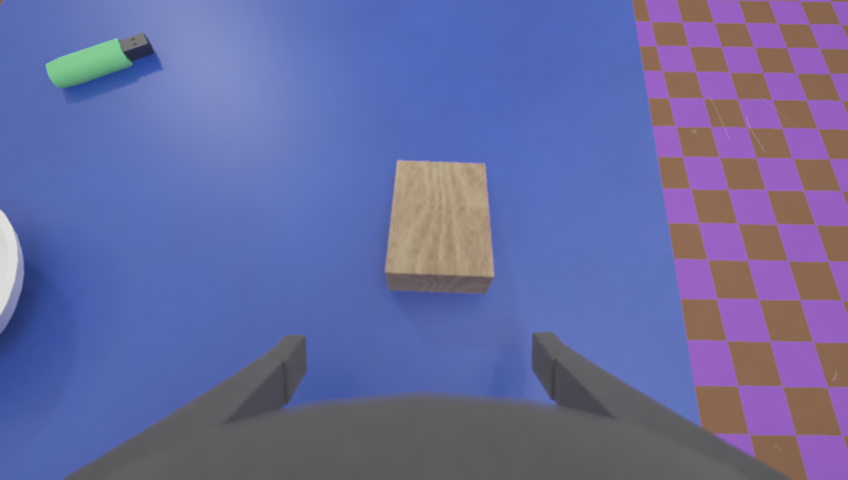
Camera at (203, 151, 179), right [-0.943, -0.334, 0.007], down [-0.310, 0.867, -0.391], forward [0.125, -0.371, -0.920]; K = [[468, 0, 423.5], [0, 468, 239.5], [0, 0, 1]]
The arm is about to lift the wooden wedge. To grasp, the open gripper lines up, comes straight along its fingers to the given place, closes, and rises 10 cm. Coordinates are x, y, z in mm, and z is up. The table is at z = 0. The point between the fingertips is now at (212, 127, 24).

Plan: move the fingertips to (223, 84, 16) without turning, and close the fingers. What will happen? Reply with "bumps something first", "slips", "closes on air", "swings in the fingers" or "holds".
holds

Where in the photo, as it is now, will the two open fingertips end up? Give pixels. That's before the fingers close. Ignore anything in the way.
(332, 240) and (525, 238)

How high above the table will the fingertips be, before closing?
16 mm

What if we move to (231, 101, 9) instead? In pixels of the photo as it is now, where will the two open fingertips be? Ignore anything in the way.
(299, 279) and (491, 277)

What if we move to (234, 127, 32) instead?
(236, 325) and (468, 322)
